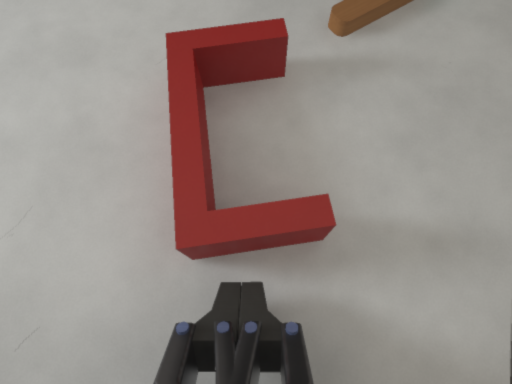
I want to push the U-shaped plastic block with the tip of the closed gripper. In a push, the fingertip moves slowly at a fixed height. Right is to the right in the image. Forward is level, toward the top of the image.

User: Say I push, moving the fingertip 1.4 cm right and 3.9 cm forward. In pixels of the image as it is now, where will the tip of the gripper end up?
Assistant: (270, 216)

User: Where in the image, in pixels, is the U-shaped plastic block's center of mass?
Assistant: (220, 135)

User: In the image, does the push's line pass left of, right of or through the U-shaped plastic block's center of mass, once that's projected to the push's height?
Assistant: Right of it

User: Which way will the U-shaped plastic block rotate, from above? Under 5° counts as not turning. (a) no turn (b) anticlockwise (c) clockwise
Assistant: b

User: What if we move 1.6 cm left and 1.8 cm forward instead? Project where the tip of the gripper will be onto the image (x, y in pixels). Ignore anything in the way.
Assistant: (209, 258)
